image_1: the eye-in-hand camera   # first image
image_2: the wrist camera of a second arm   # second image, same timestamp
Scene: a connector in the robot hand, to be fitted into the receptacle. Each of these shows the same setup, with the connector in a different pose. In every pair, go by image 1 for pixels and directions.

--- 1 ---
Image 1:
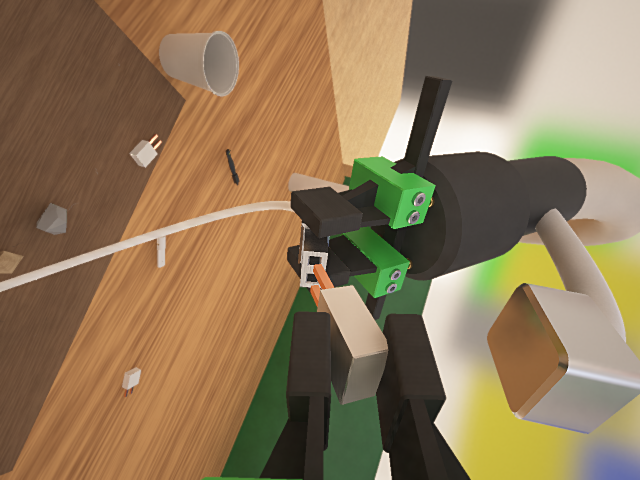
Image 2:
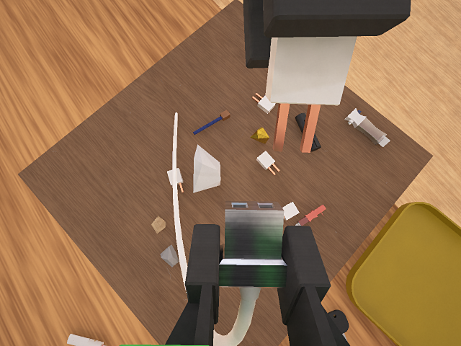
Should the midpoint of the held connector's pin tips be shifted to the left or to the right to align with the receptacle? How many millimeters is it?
0.8 mm left

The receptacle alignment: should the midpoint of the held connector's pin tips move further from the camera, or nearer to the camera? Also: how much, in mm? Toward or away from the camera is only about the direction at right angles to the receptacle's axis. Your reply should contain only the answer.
10.5 mm further

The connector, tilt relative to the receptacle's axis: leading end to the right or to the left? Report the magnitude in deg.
18° left

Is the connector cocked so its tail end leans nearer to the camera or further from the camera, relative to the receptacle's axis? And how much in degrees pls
1° further

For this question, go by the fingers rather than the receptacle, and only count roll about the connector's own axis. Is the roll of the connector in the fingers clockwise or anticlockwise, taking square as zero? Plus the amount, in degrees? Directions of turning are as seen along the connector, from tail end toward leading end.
6° clockwise

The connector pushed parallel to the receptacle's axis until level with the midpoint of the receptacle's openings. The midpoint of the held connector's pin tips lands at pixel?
[315, 246]

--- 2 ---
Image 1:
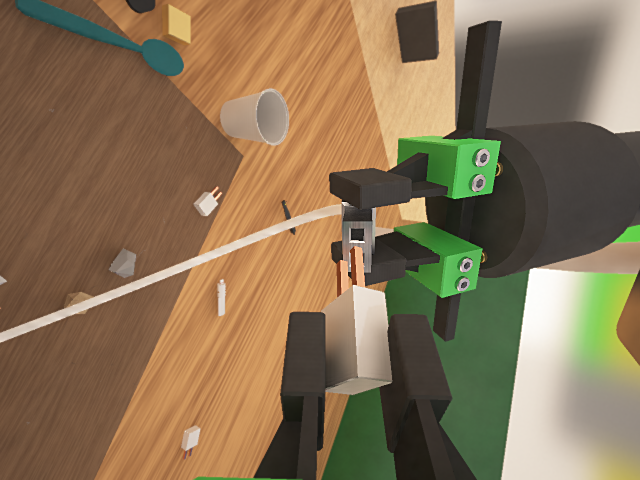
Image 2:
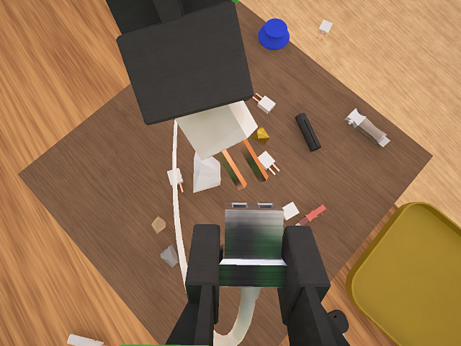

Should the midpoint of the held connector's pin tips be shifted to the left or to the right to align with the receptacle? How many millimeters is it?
2.2 mm right

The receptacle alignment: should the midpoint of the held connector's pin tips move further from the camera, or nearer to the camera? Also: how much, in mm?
0.2 mm nearer

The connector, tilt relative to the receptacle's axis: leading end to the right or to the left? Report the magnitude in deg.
7° left

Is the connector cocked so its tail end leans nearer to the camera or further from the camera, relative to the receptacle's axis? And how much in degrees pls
32° further

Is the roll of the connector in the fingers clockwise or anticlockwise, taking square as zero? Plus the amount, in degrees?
25° clockwise

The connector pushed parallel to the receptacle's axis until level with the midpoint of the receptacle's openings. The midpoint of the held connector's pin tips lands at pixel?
[349, 247]

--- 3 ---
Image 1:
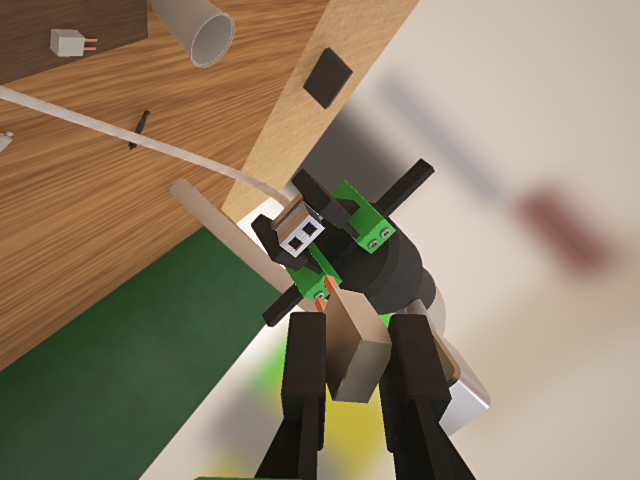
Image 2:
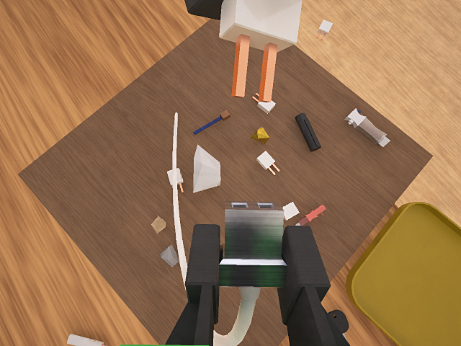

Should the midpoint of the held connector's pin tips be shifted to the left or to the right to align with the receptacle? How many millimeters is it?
0.5 mm left

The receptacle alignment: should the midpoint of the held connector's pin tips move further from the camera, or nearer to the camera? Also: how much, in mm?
5.4 mm nearer

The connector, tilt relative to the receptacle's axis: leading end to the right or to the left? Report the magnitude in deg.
4° left

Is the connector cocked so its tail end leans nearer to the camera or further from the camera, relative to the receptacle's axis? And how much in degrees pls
2° nearer

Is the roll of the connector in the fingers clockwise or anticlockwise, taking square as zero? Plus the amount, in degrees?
20° clockwise

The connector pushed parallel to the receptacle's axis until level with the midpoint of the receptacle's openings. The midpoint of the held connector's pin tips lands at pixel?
[307, 247]

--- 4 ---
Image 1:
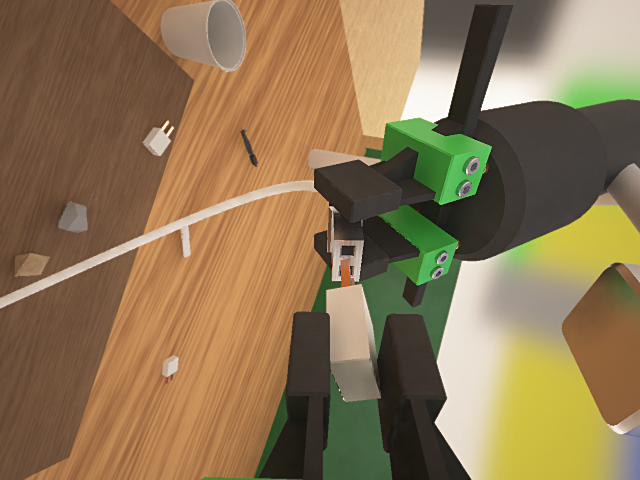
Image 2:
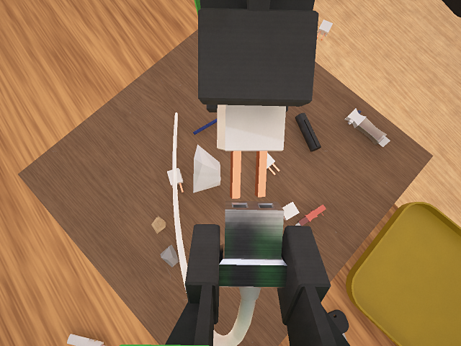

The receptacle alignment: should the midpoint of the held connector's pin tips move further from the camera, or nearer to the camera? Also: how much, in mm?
1.8 mm nearer

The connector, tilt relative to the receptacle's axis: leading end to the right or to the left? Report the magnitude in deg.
0°

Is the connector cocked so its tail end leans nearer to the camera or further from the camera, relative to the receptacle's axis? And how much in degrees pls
0°

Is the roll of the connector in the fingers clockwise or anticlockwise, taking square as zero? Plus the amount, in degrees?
16° anticlockwise

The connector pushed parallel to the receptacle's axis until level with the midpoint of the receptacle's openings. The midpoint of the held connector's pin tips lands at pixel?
[347, 266]

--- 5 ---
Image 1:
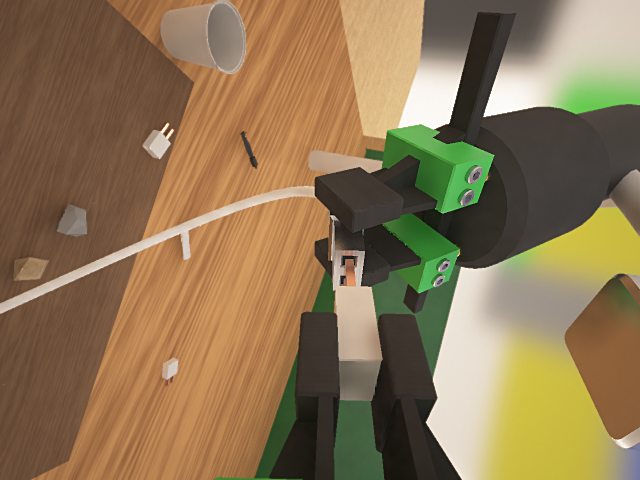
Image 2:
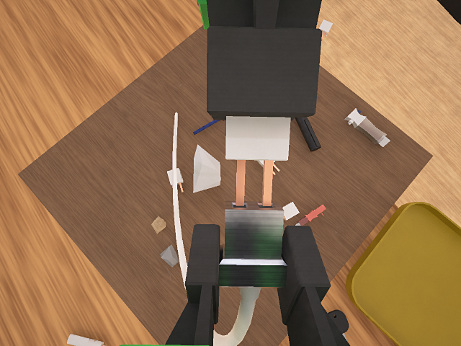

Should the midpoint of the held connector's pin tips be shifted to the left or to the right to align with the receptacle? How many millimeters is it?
0.0 mm

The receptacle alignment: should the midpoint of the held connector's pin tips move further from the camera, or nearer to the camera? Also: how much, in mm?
0.0 mm

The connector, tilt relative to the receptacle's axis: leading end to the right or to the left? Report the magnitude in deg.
0°

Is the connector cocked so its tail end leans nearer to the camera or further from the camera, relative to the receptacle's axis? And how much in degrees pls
0°

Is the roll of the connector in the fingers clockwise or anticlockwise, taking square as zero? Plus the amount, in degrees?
0°

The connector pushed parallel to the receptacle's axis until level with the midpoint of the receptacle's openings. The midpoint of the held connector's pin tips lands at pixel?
[348, 271]
